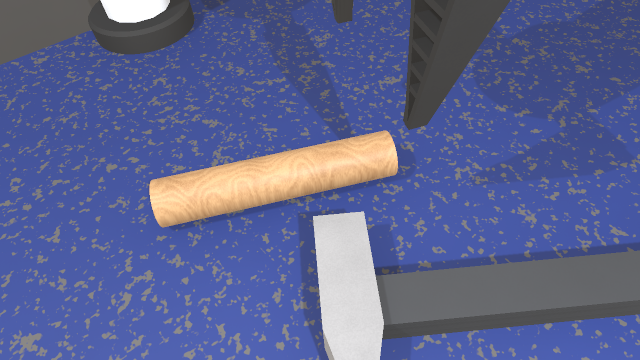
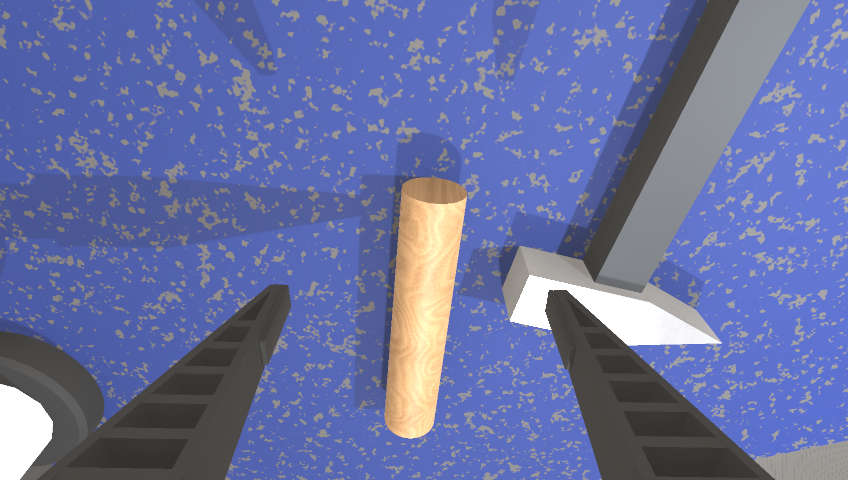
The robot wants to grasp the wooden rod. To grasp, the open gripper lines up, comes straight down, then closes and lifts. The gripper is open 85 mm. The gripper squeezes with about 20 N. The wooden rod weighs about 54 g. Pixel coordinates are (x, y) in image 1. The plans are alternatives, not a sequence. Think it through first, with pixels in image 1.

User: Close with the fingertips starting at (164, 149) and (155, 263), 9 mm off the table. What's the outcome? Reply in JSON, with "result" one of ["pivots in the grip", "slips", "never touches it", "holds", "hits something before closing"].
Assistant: Way in: clear.
The fingers overlap it by 19 mm from their tips.
Width at the pads: 27 mm
Once gripped, the pads press on it head-on.
Weight: about 54 g
Center of mass: (277, 177), 70 mm horizontally from the middle of where it's gripped
The pads can hold that.
Answer: {"result": "holds"}

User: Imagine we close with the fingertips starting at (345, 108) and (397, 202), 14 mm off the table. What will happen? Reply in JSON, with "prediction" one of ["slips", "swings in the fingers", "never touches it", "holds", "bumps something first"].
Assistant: Way in: clear.
The fingers overlap it by 14 mm from their tips.
Width at the pads: 28 mm
Once gripped, the pads press on it about 5° from head-on.
Weight: about 54 g
Center of mass: (277, 177), 59 mm horizontally from the middle of where it's gripped
The pads can hold that.
Answer: {"prediction": "holds"}

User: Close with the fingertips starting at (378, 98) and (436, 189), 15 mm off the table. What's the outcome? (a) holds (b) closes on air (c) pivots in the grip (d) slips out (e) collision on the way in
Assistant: Way in: clear.
Between the pads: nothing. They close 8 mm to the side of it.
Answer: b
